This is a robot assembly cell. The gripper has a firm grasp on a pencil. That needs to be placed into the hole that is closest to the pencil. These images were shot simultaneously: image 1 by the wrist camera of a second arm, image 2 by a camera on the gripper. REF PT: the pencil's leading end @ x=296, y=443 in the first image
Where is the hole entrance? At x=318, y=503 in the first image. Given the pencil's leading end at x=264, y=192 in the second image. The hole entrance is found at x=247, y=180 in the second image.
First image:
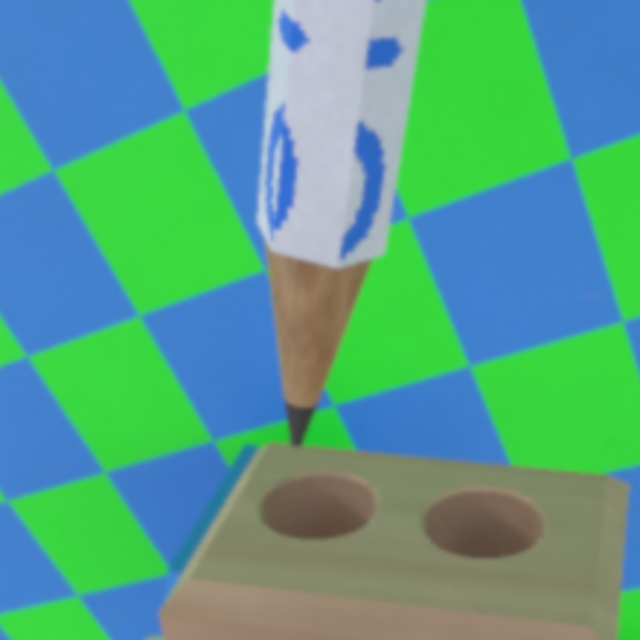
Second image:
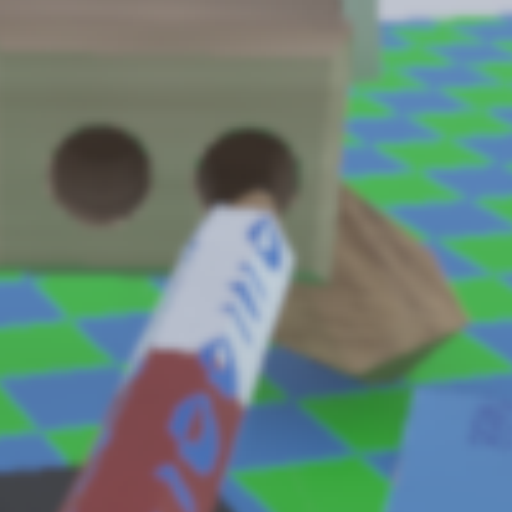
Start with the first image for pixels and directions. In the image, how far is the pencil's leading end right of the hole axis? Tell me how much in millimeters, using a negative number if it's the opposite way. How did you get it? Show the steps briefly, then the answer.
Leading end at x=296, y=443, hole at x=318, y=503
Gap along the axis ≈ 7.4 mm
Pushed straight in, it lands at x=302, y=508
Its miss has a component of 16.8 px left
Scale that way ≈ 10.04 px/mm
Offset = 16.8 / 10.04 = 1.7 mm
=> -1.7
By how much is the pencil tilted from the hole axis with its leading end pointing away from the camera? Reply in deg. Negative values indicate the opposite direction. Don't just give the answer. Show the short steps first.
If it were straight, the pencil would be seen about 60° from end-on
It's seen about 57° from end-on
Its rear end leans 60 - 57 = 3° toward the camera, so its leading end points away from the camera
=> 3
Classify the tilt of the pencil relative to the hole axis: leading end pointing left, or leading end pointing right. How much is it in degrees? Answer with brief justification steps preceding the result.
Leading end at x=296, y=443
30 mm back along its center line: x=335, y=116
If it were straight, that would be at x=265, y=104
The difference has a component of 68.3 px right
At about 13.01 px/mm, that's 68.3 / 13.01 = 5.2 mm
Its rear end leans asin(5.2 / 30) = 10° that way, so its leading end points left
=> Left, 10°
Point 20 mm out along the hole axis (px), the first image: x=303, y=313
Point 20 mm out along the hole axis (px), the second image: x=257, y=242
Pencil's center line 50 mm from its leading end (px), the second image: x=192, y=371
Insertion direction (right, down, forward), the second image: [0.06, -0.48, 0.88]
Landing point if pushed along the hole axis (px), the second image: x=260, y=170
